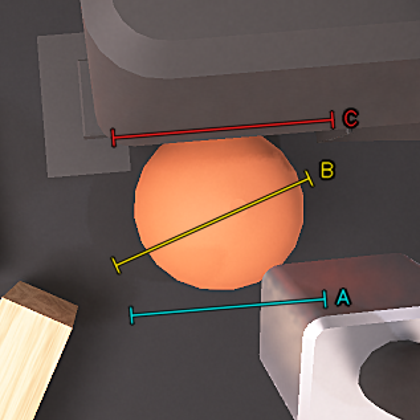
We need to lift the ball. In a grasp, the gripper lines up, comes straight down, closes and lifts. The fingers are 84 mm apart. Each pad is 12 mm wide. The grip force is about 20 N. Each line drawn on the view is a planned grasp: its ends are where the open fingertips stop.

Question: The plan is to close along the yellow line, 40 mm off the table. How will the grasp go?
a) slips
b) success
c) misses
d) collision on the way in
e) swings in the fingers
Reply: b
